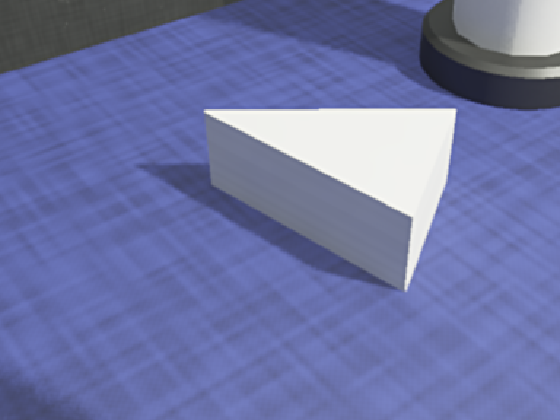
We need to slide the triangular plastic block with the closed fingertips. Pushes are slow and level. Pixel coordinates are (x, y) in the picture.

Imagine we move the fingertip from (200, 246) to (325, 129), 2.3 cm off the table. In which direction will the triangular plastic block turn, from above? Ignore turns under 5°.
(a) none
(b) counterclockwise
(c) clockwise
c
